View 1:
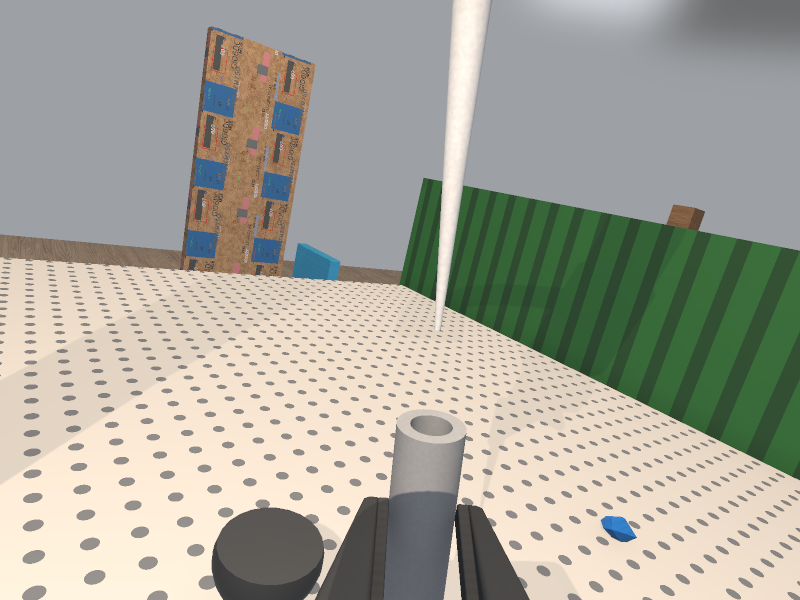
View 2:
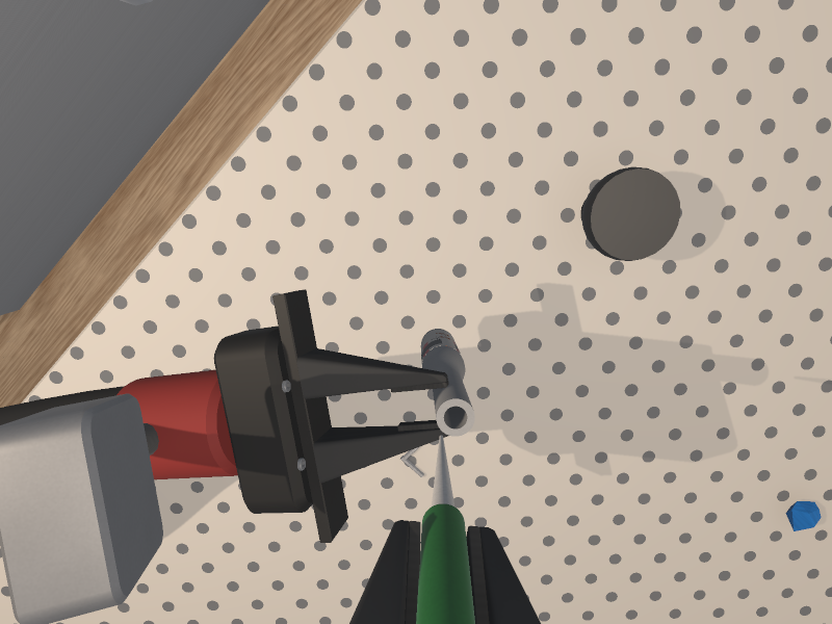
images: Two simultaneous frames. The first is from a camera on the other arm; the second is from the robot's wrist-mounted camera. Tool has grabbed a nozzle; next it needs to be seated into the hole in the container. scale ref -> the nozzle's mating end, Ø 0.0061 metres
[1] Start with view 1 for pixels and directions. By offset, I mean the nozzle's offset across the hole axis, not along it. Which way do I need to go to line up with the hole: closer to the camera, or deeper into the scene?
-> Deeper into the scene.

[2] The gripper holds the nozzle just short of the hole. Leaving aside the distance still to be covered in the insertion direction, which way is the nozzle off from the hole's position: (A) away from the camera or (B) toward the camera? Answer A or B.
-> B

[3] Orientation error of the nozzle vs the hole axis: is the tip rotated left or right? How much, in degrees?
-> 0 degrees

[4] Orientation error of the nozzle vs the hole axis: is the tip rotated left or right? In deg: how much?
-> 0 degrees

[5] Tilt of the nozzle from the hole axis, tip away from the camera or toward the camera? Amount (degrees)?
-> Away, 2 degrees
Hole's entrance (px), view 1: x=431, y=425
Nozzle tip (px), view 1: x=437, y=329
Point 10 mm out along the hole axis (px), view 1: x=436, y=379
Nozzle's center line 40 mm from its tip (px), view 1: x=462, y=91
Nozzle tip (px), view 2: x=441, y=436
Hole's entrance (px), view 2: x=455, y=417
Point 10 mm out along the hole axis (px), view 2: x=457, y=426
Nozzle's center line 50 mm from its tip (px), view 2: x=443, y=512
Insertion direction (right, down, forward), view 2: [0.01, -0.12, 0.99]
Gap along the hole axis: 22.2 mm
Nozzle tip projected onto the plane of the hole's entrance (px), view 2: x=438, y=415
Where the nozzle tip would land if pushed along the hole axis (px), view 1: x=424, y=439
